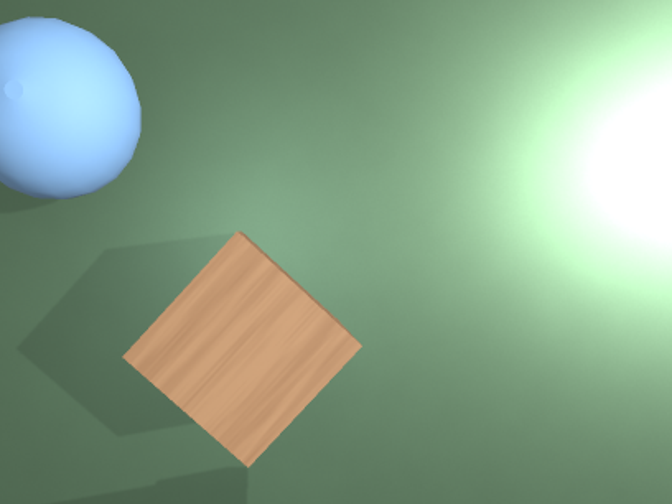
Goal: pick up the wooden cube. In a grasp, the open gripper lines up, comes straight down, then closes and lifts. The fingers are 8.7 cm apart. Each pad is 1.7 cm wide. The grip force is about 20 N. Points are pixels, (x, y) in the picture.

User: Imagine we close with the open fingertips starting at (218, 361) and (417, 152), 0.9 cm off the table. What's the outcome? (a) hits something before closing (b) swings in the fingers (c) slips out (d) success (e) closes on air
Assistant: a
